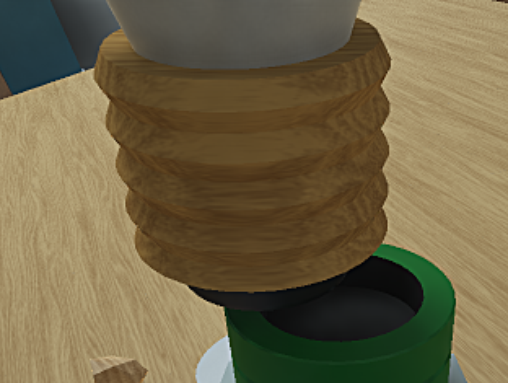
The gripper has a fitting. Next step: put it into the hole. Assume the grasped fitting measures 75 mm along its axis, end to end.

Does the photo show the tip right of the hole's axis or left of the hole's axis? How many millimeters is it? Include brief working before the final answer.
Tip at [266, 264], hole at [339, 292]
Gap along the axis ≈ 6.9 mm
Pushed straight in, it lands at [270, 296]
Its miss has a component of 69.7 px left
Scale that way ≈ 5.22 px/mm
Offset = 69.7 / 5.22 = 13.4 mm
Answer: Left, 13.4 mm

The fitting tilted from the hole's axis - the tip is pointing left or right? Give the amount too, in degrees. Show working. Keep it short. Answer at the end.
Tip at [266, 264]
30 mm back along its center line: [249, 96]
If it were straight, that would be at [248, 95]
The difference has a component of 0.2 px right
At about 6.42 px/mm, that's 0.2 / 6.42 = 0.0 mm
Its rear end leans asin(0.0 / 30) = 0° that way
Answer: 0 deg

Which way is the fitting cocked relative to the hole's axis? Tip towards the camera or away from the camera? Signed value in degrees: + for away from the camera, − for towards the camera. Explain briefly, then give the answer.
If it were straight, the fitting would be seen about 61° from end-on
It's seen about 60° from end-on
Its rear end leans 61 - 60 = 1° towards the camera, so its tip points away from the camera
Answer: 1
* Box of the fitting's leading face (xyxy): [184, 226, 347, 310]
